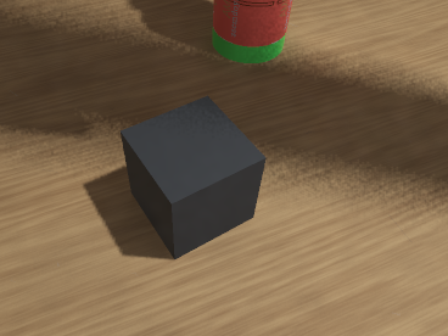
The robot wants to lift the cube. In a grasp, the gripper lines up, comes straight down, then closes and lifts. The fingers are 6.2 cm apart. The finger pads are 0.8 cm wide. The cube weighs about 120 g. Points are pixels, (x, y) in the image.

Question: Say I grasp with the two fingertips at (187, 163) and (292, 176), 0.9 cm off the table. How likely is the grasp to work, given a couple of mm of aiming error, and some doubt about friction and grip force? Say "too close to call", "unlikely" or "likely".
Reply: unlikely
